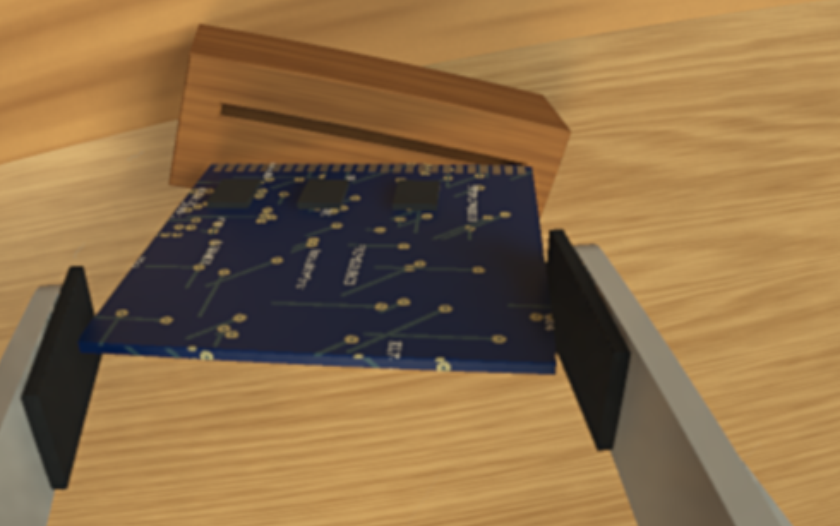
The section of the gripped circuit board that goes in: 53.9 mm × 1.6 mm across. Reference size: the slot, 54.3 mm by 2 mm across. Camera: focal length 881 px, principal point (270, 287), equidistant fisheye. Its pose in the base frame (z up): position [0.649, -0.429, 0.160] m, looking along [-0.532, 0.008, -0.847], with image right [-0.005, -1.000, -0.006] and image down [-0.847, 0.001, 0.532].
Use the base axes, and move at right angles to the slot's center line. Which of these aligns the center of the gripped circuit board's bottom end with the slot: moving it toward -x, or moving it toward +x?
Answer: +x

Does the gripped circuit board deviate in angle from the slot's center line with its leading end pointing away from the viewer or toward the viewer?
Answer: away

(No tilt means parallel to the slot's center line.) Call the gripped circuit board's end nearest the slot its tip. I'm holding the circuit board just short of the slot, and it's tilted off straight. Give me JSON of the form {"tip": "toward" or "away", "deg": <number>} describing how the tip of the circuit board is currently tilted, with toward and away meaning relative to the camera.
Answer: {"tip": "away", "deg": 6}

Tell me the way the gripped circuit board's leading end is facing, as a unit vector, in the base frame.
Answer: [-0.05, -0.21, -0.98]

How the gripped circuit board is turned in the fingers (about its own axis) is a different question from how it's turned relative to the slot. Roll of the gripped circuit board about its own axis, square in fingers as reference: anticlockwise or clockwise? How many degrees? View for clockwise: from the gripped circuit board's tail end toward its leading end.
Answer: 0°

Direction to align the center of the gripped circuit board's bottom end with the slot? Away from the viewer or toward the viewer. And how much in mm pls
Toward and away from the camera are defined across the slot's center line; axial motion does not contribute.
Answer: toward, 1 mm

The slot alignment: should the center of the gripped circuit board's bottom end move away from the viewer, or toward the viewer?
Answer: toward

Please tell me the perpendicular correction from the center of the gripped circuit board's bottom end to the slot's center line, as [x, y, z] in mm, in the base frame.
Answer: [1.9, -2.1, 0.0]

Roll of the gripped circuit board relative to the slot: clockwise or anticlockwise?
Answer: anticlockwise

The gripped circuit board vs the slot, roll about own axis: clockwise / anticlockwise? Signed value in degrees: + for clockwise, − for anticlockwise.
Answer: -16

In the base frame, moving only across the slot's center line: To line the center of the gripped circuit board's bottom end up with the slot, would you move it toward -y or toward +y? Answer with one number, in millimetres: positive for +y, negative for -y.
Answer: -2

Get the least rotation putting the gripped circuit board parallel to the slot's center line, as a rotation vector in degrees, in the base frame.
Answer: [12, -3, 0]

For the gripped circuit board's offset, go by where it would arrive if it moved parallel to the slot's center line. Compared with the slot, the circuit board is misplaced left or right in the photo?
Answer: Left
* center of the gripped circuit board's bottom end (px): (368, 167)
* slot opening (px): (376, 139)
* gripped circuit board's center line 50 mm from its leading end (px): (316, 322)
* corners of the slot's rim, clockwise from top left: (223, 105), (522, 164), (519, 174), (221, 116)
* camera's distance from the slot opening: 15.2 cm
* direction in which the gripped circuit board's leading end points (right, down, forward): [0.22, -0.48, 0.85]
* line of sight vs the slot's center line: 23°
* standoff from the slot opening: 7 mm
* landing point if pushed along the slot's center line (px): (364, 149)
